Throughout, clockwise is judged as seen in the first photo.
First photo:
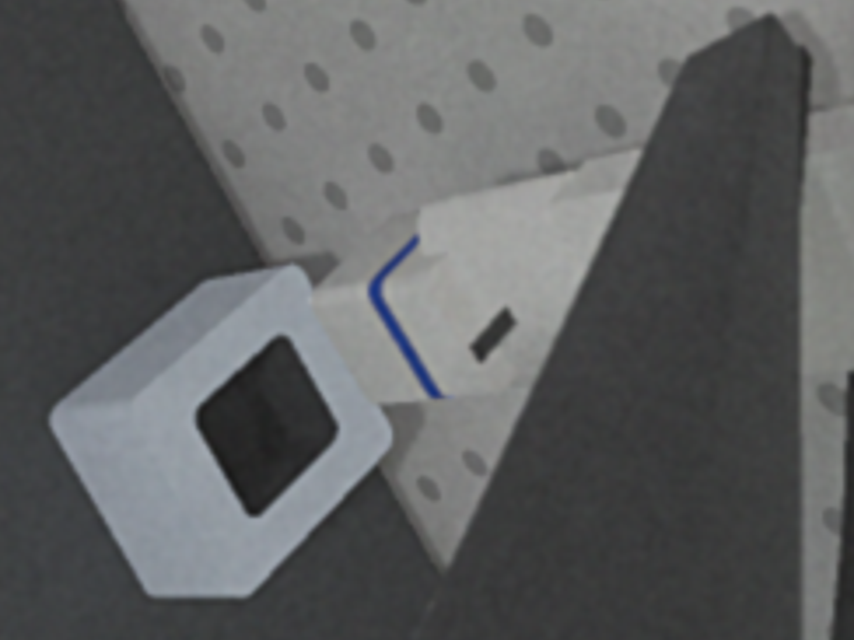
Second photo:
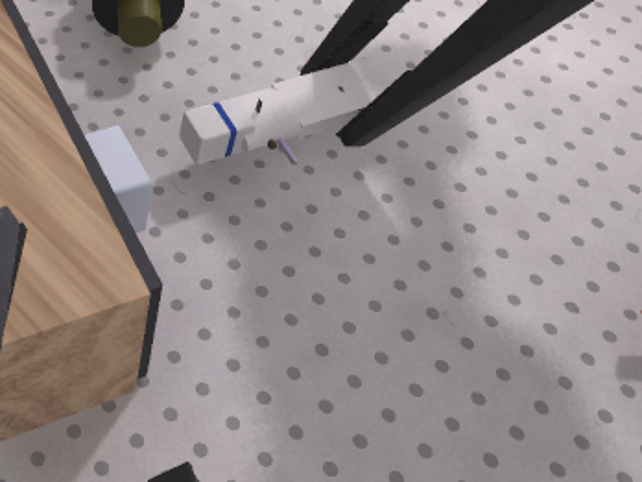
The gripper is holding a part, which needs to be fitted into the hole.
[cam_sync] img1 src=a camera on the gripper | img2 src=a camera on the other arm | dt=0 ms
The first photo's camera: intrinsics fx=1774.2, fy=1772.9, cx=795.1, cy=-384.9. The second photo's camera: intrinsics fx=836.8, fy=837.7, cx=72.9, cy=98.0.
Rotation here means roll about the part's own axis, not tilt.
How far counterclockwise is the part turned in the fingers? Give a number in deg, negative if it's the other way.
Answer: -8
